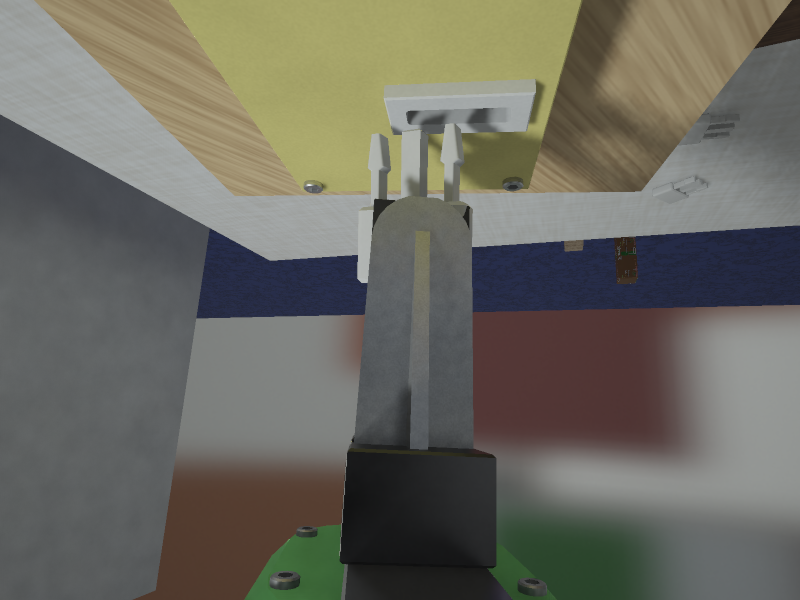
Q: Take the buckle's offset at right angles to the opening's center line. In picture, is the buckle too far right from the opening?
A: No
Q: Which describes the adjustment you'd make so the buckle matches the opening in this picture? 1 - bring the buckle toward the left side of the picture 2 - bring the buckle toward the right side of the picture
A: 2
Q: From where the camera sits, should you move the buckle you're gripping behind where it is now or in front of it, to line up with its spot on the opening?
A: In front
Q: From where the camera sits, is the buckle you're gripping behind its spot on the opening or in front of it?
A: Behind
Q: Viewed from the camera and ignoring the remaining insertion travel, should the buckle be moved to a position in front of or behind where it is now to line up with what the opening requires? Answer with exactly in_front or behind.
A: in_front
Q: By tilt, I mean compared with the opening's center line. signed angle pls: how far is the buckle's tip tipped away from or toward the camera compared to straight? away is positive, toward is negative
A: -15°
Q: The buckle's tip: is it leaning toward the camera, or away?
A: toward
